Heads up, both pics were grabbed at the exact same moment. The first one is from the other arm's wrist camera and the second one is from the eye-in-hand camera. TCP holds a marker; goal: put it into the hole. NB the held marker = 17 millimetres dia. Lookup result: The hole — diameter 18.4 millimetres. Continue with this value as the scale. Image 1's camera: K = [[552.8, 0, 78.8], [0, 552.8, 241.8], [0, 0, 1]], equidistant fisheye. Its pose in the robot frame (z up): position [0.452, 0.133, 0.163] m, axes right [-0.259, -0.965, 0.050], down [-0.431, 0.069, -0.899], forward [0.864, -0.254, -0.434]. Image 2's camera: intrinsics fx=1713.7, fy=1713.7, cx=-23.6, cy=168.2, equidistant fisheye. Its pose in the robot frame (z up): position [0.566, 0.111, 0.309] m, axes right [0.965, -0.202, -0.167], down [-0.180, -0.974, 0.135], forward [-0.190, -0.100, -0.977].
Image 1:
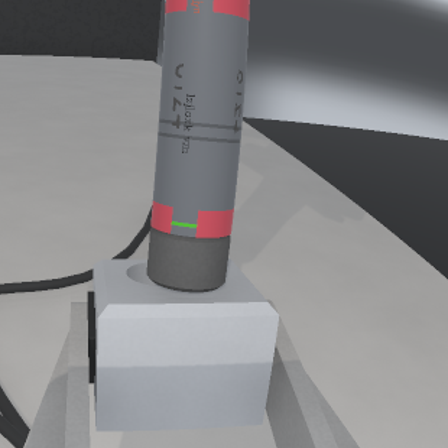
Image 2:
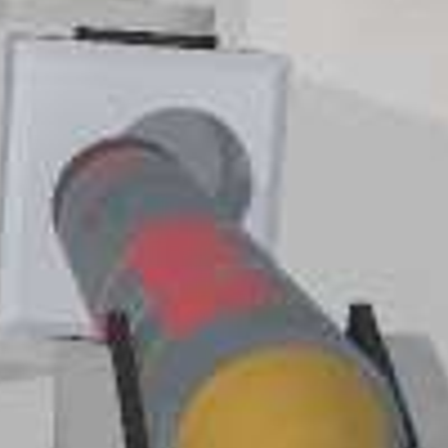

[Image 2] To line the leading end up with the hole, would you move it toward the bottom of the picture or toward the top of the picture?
Up
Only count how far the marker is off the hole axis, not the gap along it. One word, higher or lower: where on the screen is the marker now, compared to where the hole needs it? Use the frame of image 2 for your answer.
lower
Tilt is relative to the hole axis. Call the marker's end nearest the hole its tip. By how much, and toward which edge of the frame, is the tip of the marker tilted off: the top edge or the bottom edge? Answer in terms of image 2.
3.1° toward the top edge
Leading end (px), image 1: [185, 280]
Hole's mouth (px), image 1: [166, 273]
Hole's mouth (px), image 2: [178, 183]
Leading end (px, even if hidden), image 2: [121, 205]
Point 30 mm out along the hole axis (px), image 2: [217, 214]
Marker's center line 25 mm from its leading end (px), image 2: [148, 246]
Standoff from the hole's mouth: 1 mm
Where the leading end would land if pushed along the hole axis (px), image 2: [121, 204]
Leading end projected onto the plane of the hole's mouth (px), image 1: [185, 283]
